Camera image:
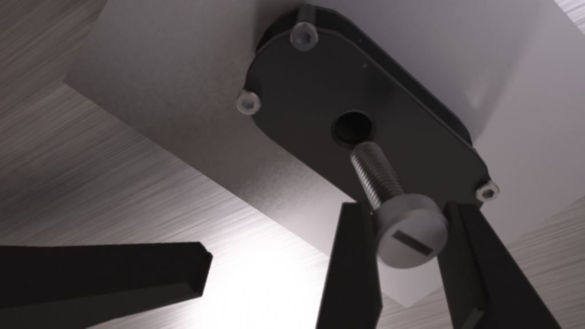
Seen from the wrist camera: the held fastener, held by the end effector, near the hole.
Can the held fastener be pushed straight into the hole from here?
No. Swing the held fastener's tail end 12° to the left and 2° nearer to the camera, pivoting on its tip. Shift the held fastener 2.3 mm to the left and 3.4 mm nearer to the camera. Then slide it straight in.

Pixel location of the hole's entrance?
(353, 130)

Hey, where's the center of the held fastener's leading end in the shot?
(365, 154)

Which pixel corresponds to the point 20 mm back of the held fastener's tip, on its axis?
(392, 204)

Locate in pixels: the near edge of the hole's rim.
(351, 113)

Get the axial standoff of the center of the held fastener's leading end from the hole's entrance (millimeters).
6.9

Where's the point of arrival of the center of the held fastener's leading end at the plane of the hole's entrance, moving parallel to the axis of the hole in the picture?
(363, 140)

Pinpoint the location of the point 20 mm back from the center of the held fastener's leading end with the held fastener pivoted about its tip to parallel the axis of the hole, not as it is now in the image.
(372, 205)
